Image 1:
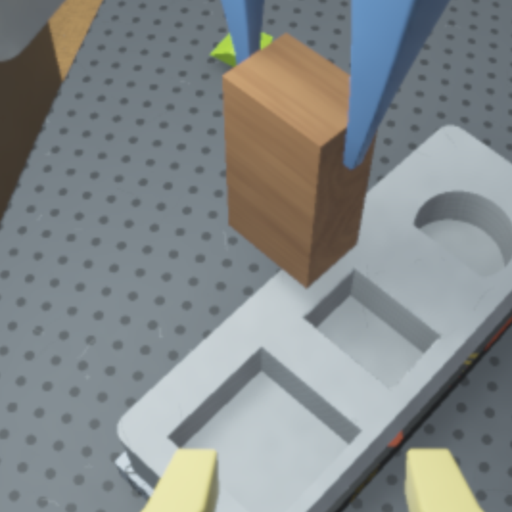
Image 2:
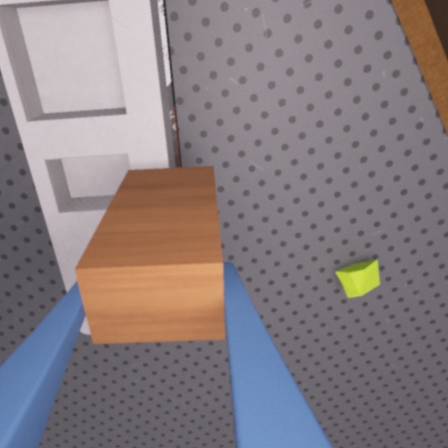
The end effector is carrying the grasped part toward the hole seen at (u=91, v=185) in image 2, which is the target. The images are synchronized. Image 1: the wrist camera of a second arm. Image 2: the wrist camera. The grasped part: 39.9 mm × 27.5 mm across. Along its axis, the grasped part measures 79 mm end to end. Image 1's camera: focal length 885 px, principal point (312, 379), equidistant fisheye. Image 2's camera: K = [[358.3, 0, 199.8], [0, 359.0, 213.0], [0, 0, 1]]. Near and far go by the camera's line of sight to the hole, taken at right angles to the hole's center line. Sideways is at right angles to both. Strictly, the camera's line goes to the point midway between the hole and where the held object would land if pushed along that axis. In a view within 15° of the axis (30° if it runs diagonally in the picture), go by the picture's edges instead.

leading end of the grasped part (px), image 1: (292, 234)
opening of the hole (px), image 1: (372, 326)
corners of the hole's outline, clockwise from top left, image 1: (303, 317), (355, 267), (441, 335), (390, 388)
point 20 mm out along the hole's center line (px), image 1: (379, 298)
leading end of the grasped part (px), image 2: (173, 194)
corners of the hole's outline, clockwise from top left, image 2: (43, 160), (127, 154), (136, 208), (58, 213)
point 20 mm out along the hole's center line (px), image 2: (79, 201)
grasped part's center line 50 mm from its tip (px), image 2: (163, 250)
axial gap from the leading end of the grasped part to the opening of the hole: 13 mm
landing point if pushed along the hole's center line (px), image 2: (175, 184)
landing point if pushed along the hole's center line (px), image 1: (291, 253)
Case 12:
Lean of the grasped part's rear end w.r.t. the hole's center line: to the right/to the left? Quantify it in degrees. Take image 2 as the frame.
0.0°
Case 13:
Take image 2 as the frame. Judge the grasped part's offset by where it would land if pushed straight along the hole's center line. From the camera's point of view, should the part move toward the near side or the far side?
Toward the far side.
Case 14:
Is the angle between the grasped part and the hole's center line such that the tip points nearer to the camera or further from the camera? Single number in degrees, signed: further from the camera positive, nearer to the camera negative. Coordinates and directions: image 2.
0.0
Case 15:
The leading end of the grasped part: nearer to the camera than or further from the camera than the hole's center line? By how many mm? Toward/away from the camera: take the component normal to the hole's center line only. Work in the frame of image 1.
further, 26 mm
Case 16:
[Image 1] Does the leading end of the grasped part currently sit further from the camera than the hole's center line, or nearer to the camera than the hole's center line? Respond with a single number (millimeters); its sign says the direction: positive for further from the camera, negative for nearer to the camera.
26
